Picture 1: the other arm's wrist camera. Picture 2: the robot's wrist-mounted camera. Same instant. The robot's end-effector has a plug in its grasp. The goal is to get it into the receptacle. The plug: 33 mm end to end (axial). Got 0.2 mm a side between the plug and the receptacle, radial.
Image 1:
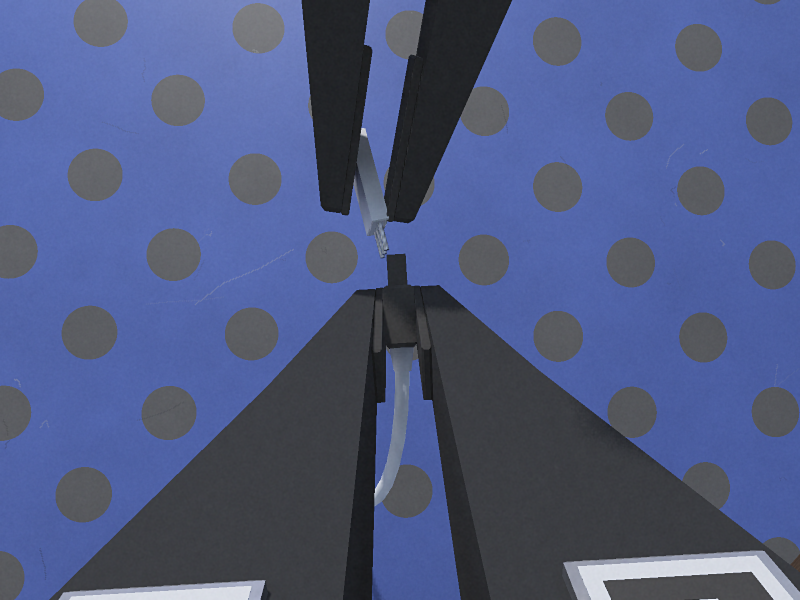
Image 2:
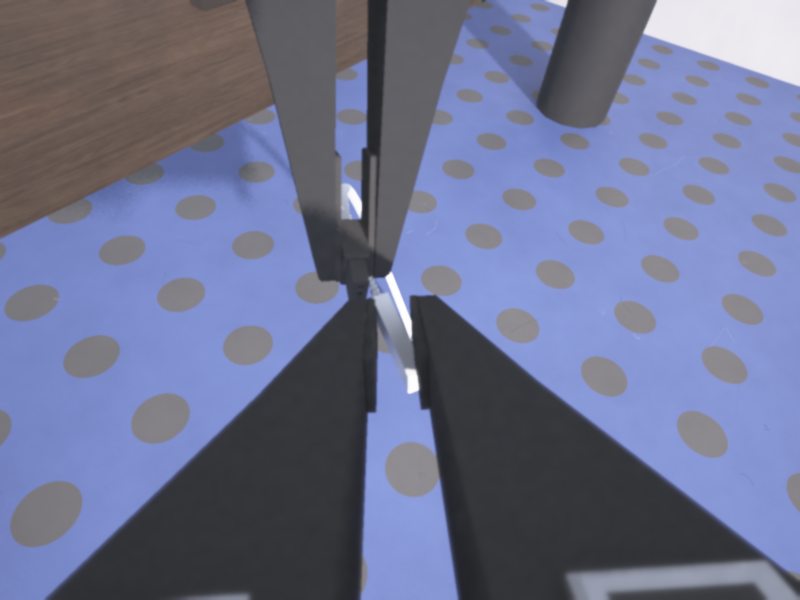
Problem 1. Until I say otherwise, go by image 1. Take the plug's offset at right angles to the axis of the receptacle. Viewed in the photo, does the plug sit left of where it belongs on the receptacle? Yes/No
Yes

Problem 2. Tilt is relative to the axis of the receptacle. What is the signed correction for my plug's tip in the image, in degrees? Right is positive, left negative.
-11°

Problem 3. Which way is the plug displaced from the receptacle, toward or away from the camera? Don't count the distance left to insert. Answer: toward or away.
toward
